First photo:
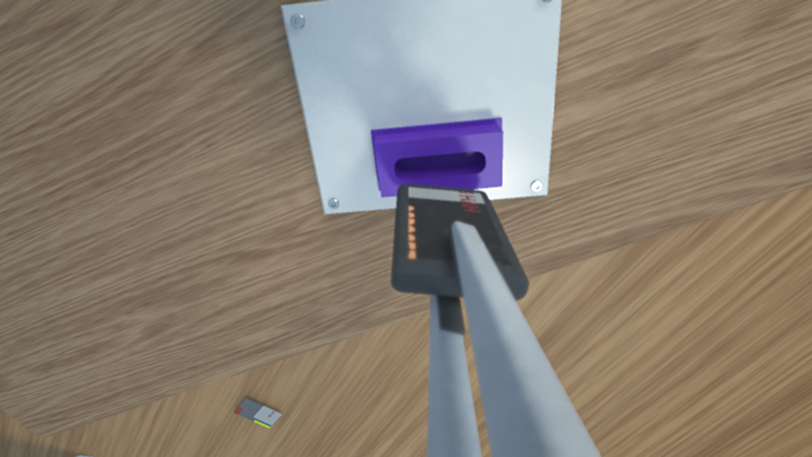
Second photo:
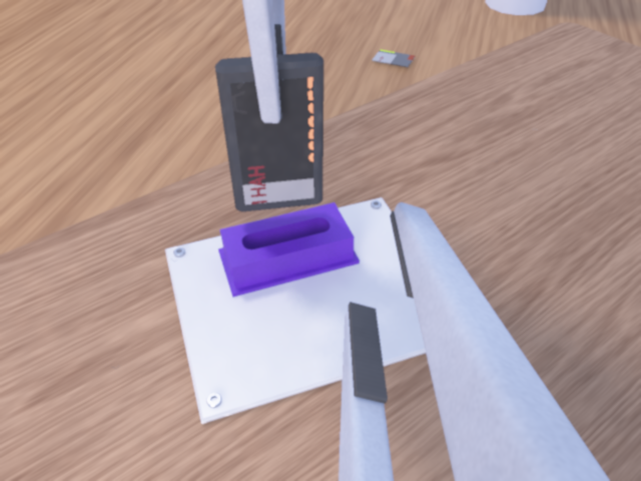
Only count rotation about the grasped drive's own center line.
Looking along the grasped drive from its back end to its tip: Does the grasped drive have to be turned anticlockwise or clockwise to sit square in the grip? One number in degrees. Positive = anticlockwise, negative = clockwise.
-13.7
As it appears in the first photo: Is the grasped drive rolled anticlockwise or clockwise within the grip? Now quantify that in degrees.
13.7 degrees anticlockwise
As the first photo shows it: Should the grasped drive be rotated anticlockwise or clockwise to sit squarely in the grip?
clockwise
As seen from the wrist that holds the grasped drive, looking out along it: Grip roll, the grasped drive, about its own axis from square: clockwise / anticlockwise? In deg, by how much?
13.7 degrees anticlockwise
